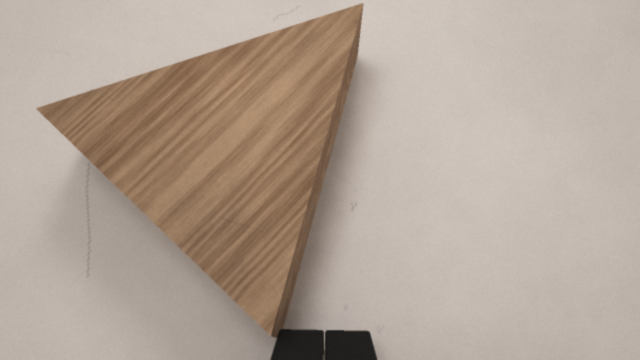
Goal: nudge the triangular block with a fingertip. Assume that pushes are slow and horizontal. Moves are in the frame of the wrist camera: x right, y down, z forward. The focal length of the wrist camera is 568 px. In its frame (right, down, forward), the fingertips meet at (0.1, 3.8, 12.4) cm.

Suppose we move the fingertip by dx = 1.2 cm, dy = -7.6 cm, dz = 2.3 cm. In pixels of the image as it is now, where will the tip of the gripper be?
(371, 33)

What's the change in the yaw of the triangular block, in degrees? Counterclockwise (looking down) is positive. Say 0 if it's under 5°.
0
